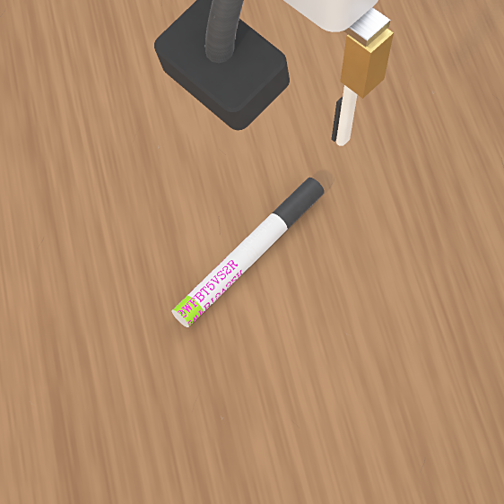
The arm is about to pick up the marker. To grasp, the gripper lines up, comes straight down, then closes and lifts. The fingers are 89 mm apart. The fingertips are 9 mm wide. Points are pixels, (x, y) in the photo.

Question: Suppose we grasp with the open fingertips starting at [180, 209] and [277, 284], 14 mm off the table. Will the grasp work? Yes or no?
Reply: No
